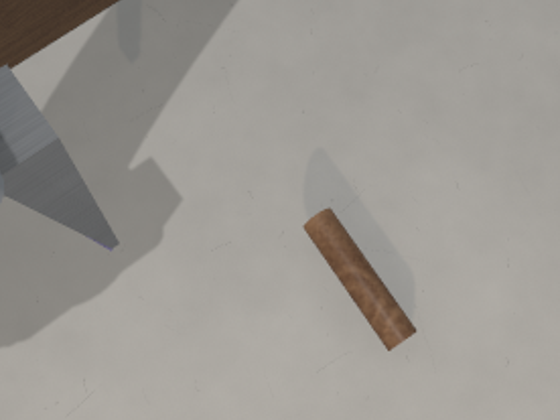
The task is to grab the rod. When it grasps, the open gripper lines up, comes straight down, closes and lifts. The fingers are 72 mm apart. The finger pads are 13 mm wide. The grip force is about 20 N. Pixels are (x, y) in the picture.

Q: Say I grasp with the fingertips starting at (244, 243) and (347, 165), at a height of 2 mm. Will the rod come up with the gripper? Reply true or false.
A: false
